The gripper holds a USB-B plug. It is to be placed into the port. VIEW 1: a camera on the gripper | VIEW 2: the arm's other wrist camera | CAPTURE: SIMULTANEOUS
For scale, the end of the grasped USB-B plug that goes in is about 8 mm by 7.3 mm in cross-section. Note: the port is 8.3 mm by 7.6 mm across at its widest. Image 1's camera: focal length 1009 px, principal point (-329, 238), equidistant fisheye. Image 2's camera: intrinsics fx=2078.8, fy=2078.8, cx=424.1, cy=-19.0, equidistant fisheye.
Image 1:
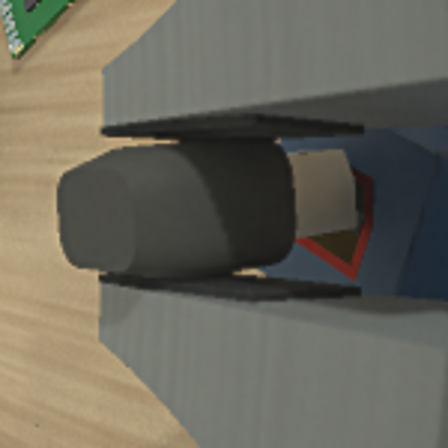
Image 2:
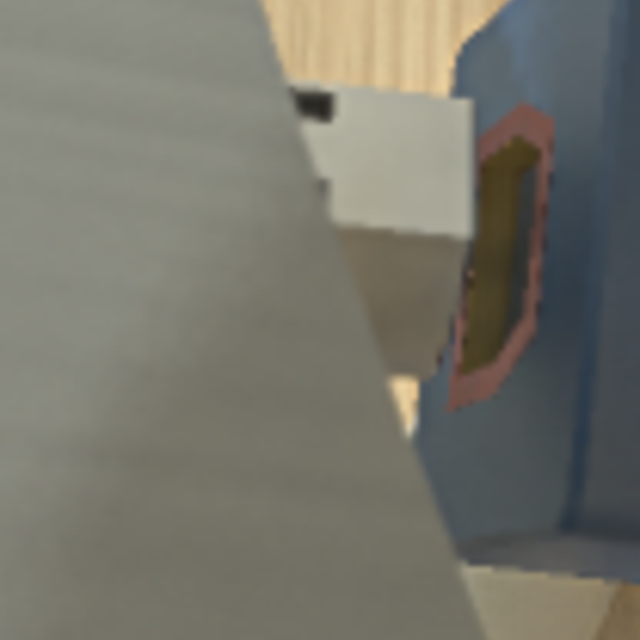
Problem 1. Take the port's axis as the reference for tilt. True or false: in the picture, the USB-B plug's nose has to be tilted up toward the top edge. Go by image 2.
False
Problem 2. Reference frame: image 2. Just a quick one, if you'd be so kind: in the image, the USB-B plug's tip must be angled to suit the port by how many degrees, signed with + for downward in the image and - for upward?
+3°
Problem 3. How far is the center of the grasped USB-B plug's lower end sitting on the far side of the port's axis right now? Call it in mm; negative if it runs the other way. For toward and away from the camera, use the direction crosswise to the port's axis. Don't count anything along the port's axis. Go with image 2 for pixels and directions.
-2
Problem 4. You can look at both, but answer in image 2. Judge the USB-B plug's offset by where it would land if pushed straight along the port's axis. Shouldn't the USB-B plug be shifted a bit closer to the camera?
No
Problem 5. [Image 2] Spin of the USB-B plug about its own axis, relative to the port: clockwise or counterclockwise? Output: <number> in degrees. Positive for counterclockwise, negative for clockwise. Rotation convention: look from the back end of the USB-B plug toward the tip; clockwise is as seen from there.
22
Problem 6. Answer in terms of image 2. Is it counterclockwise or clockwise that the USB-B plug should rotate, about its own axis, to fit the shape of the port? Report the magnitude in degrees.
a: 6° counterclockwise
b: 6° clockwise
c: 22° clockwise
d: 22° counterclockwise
c
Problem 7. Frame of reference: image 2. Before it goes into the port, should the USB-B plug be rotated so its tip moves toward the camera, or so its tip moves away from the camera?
It should be rotated so its tip moves away from the camera.
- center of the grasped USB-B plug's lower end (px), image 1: (326, 188)
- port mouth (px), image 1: (334, 211)
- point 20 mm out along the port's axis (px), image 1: (191, 208)
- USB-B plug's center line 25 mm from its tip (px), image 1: (133, 214)
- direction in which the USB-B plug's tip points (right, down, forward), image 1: [0.98, -0.11, 0.19]
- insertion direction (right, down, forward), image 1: [0.98, 0.00, 0.20]
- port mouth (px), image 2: (501, 251)
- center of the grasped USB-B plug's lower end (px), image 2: (456, 228)
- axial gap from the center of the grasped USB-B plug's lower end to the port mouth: 2 mm
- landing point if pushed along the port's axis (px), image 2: (522, 239)
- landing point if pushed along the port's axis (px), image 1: (341, 188)
